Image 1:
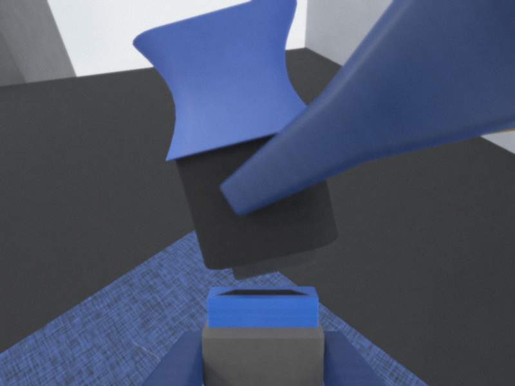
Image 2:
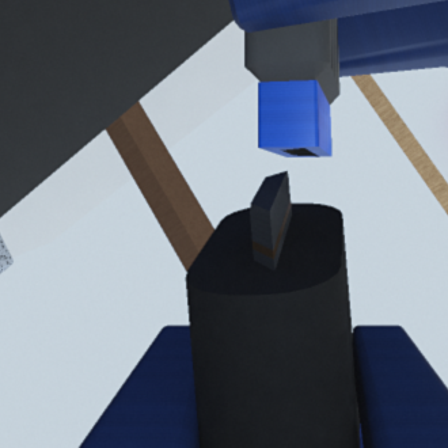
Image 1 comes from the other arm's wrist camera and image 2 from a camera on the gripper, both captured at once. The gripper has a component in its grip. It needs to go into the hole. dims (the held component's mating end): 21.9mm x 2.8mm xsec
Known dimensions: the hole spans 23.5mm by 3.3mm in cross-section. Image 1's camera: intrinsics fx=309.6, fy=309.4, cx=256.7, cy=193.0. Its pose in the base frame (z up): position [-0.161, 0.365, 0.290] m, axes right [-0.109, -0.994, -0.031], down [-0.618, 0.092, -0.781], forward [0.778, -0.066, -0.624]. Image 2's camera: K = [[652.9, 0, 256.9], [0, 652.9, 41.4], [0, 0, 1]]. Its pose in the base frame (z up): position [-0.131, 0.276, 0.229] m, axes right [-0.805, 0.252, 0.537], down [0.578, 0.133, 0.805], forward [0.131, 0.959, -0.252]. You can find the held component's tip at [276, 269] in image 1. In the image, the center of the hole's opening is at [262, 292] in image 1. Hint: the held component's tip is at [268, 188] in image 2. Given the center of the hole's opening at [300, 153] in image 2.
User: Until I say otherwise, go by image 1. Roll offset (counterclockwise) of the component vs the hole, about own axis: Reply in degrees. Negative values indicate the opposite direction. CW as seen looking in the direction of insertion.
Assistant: -1
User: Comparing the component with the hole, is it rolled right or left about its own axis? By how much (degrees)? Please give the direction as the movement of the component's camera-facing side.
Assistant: left, 1°
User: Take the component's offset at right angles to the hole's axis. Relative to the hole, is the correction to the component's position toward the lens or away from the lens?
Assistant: Toward the lens
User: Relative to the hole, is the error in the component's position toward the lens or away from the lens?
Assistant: Away from the lens
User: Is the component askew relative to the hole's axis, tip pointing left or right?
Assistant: right
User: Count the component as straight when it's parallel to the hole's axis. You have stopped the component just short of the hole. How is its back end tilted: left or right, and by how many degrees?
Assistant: Left, 13°
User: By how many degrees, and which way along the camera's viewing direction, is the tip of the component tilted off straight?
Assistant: 3° away from the camera
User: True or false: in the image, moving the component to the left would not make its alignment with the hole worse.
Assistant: True
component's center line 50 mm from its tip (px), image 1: [228, 75]
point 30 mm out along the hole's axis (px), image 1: [261, 172]
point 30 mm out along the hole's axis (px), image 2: [306, 405]
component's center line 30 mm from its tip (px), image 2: [289, 428]
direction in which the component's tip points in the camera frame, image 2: [-0.08, -1.00, 0.00]
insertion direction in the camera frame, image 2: [-0.01, -0.98, 0.22]
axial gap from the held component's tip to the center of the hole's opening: 4.5 mm
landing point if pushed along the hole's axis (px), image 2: [268, 152]
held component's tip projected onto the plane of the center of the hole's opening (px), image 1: [276, 286]
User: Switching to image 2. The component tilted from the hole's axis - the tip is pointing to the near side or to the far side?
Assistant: near side
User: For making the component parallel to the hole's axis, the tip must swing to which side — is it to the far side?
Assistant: yes
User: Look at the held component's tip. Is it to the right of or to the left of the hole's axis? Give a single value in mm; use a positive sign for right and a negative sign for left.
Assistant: -4.1
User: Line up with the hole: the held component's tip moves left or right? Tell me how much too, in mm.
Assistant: right, 4.1 mm
